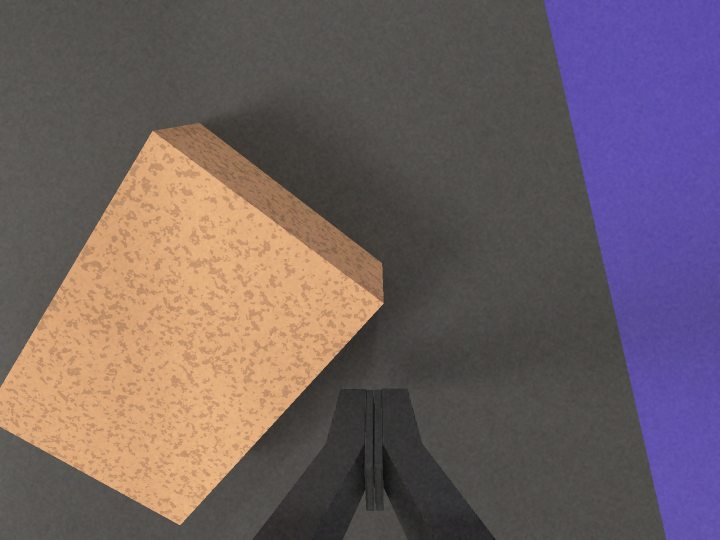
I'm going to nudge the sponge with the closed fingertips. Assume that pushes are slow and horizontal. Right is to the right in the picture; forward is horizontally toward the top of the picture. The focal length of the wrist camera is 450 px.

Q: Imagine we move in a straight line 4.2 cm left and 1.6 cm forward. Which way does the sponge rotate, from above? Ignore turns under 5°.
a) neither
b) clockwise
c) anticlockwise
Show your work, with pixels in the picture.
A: The push goes from (374, 409) to (219, 356).
In the picture, it goes mostly left.
The center of mass is at (189, 337). Projected to the push's height, it's at (184, 343).
The push's line passes through the center of mass.
Pushing left, through the center of mass, slides it with almost no turn.
Answer: a

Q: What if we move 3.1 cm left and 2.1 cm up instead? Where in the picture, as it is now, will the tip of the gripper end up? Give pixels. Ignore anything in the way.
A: (241, 465)

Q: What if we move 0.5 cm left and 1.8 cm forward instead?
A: (355, 354)

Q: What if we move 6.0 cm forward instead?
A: (377, 196)

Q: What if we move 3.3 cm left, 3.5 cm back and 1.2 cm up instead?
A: (258, 534)

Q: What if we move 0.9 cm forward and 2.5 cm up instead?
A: (374, 449)

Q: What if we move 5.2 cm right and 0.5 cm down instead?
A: (558, 401)
